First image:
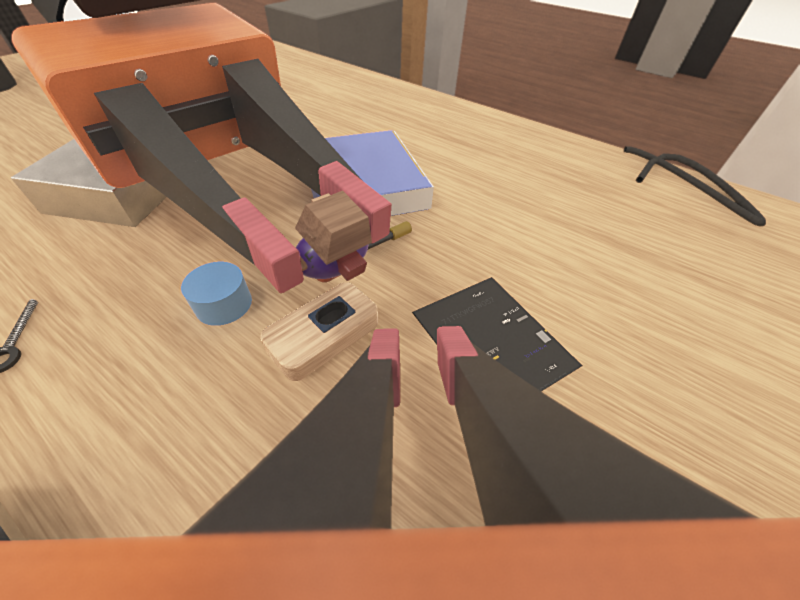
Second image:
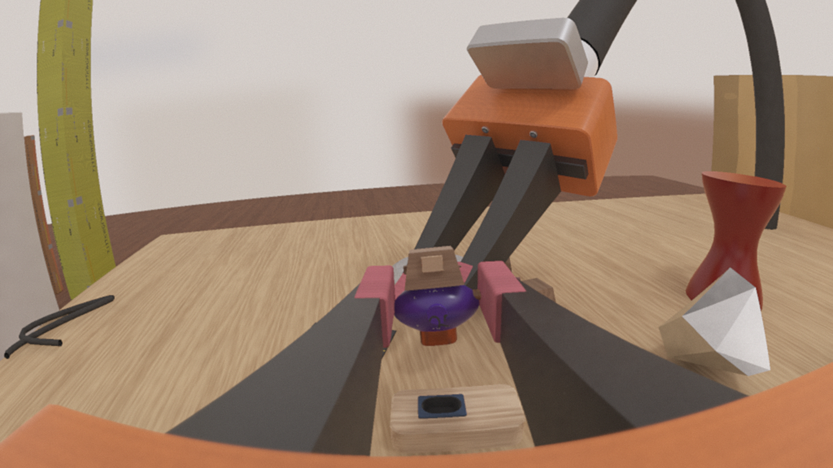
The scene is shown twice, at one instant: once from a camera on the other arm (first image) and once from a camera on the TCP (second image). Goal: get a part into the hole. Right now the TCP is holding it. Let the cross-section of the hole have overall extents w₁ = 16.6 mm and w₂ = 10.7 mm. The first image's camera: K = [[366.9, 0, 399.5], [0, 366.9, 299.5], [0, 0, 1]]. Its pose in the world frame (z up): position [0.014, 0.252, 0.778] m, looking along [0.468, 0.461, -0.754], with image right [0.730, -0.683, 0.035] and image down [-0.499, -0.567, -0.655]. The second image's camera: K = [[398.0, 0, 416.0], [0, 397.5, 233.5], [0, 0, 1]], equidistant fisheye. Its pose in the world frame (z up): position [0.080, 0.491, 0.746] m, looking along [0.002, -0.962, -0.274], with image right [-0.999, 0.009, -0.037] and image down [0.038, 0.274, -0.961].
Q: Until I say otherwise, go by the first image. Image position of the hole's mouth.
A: [331, 312]
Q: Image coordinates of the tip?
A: [329, 272]
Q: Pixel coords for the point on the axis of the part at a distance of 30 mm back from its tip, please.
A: [335, 224]
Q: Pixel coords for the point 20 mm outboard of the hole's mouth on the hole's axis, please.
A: [327, 285]
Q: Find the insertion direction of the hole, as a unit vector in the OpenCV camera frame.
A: [-0.04, 0.66, 0.75]
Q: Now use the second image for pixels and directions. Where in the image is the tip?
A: [439, 342]
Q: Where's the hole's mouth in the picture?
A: [441, 404]
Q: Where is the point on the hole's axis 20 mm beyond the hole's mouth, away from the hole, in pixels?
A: [441, 367]
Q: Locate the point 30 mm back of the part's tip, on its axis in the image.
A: [432, 267]
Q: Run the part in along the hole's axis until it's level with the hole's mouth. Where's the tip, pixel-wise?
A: [439, 400]
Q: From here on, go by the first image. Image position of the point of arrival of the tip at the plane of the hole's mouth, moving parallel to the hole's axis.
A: [335, 315]
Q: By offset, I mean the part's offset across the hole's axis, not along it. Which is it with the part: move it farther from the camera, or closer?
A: Move it farther from the camera, 2.1 mm.
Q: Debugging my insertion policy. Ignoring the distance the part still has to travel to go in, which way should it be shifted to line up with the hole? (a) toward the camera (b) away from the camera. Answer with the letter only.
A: b
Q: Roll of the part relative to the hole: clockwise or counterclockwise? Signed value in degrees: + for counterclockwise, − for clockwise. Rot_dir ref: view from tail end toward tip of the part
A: 0
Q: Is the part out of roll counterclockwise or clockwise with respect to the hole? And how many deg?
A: 0°
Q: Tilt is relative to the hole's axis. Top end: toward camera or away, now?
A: toward
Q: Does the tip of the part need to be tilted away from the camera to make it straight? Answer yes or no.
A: no
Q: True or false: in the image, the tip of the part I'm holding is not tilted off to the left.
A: False
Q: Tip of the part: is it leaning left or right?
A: Left.
